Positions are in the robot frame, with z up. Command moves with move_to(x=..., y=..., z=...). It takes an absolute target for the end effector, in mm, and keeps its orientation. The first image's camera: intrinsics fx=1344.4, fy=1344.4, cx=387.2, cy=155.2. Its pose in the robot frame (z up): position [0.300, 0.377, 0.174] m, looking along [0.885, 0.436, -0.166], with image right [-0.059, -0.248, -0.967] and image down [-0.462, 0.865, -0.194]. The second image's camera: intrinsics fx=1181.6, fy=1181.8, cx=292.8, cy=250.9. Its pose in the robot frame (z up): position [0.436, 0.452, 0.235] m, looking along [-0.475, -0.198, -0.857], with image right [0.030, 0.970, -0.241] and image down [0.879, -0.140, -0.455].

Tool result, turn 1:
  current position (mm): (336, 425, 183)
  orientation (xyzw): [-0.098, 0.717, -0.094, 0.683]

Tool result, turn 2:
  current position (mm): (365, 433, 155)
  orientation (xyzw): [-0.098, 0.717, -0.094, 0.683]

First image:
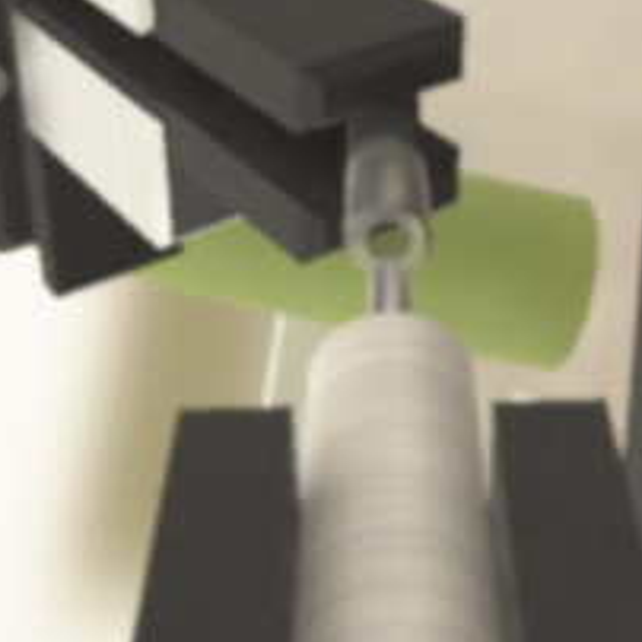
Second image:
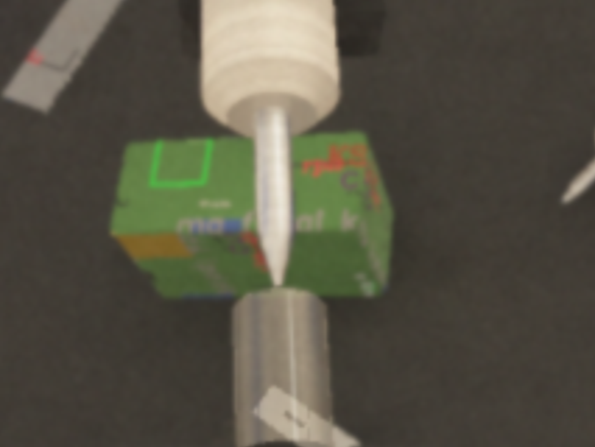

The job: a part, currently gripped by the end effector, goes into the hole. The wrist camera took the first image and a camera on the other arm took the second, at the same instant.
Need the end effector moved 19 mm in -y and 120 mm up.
move_to(x=365, y=414, z=275)
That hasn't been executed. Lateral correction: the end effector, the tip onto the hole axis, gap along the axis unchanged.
move_to(x=365, y=433, z=155)
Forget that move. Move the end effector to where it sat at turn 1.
move_to(x=336, y=425, z=183)
